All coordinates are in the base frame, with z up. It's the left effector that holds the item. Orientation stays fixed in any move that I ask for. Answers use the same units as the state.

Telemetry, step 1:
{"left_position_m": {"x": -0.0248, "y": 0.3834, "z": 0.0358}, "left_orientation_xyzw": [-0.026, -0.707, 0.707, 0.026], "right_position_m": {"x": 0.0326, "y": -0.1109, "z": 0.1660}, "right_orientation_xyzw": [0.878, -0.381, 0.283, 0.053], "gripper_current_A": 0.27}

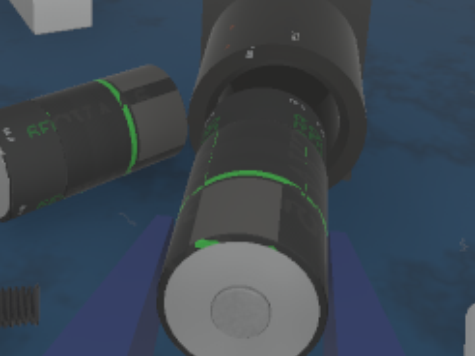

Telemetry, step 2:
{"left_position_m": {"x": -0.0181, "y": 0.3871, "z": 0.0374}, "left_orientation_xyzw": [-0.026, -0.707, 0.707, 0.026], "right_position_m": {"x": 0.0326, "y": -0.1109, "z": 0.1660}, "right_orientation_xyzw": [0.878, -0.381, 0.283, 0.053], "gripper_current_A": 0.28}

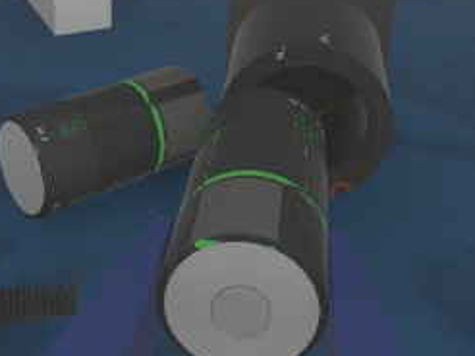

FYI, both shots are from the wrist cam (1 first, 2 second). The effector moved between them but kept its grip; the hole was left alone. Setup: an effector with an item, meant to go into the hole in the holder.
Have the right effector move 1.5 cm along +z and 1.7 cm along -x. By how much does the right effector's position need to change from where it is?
{"x": -0.0170, "y": 0.0000, "z": 0.0150}
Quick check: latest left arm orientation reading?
[-0.026, -0.707, 0.707, 0.026]
